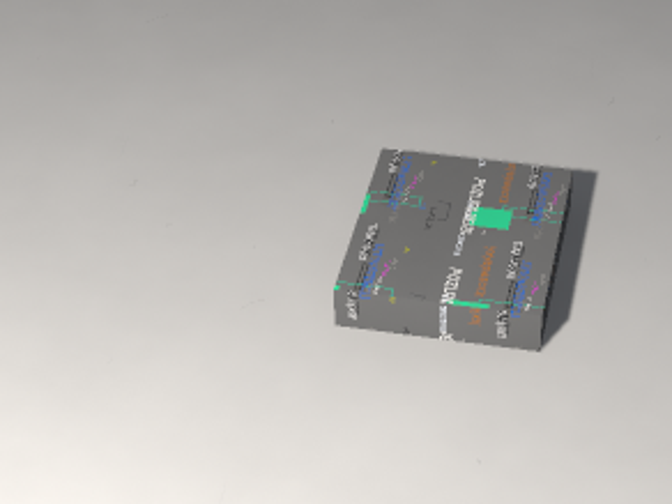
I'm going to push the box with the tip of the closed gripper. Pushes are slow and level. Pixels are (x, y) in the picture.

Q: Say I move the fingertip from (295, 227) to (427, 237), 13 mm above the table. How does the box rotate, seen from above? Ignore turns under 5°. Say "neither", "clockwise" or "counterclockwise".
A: neither
